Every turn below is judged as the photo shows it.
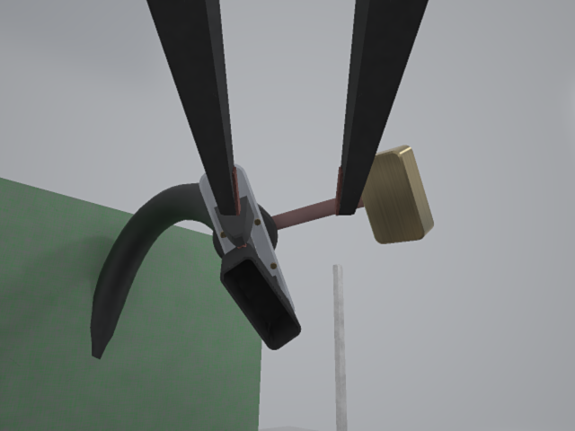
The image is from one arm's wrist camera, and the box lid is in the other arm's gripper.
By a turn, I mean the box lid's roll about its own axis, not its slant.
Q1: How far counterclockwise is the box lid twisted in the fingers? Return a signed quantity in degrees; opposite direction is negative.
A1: 14
